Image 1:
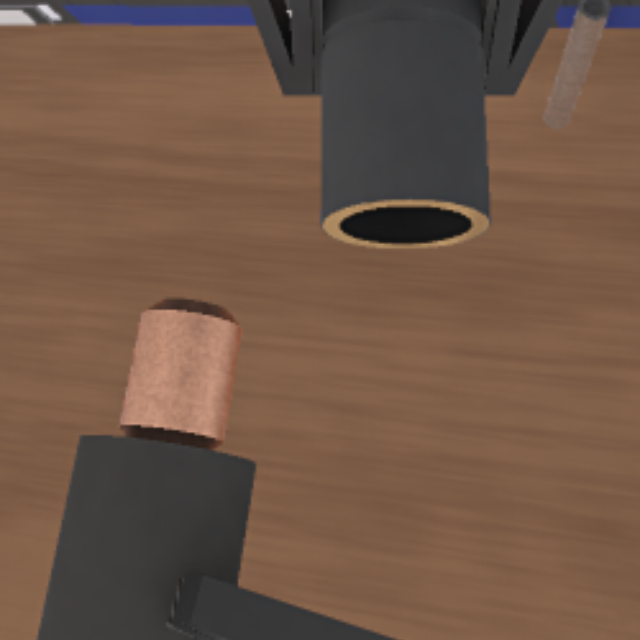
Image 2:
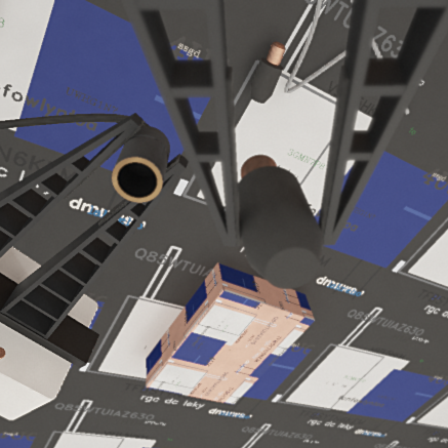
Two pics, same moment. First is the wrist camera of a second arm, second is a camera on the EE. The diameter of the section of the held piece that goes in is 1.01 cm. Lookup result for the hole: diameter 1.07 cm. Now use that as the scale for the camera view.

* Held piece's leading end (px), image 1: (195, 307)
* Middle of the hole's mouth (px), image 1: (405, 225)
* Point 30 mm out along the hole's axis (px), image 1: (414, 634)
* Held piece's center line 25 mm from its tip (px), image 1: (146, 572)
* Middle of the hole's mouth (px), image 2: (137, 180)
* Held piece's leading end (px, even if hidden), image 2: (257, 168)
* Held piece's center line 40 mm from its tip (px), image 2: (290, 264)
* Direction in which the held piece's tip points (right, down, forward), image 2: [-0.17, -0.62, 0.77]
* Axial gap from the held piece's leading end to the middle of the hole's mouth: 0.6 mm
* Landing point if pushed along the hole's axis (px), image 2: (257, 167)
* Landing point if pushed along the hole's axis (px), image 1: (195, 301)
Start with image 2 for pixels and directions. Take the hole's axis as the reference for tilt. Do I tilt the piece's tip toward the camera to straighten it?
No.
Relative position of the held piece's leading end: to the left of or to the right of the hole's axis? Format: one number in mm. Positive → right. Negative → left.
31.9
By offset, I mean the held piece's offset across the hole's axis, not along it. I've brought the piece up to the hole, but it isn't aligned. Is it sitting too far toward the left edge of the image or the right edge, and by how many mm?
The right edge, 31.9 mm
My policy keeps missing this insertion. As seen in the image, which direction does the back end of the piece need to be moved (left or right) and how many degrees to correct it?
Left, 6.4 degrees
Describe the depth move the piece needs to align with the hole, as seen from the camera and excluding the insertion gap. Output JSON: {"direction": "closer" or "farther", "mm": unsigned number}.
{"direction": "farther", "mm": 7.5}
